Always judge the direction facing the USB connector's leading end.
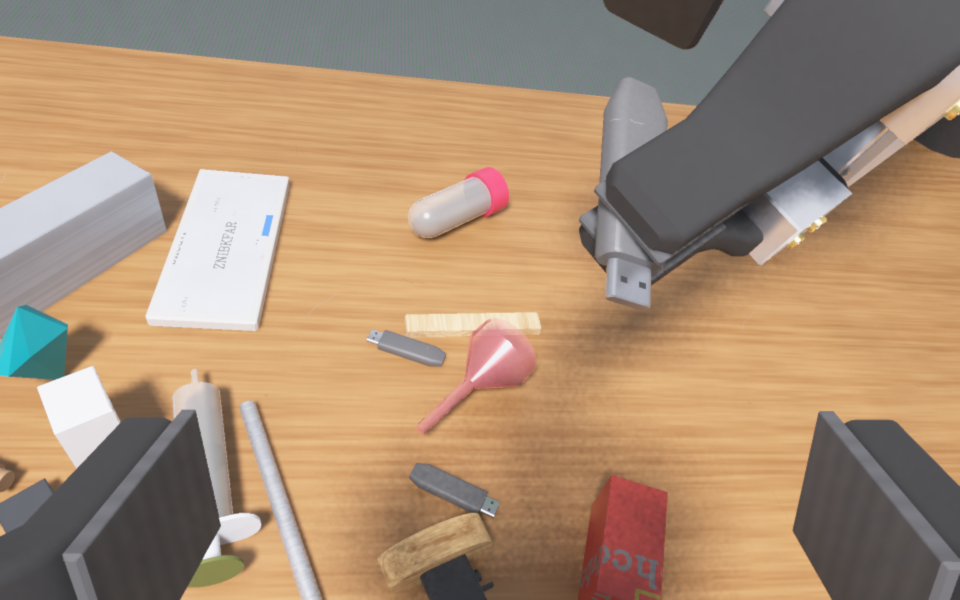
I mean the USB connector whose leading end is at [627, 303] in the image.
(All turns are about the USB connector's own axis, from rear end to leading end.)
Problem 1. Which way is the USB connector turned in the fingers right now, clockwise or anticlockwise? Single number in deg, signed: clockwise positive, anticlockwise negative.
19

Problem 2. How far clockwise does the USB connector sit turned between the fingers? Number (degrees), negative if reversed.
19
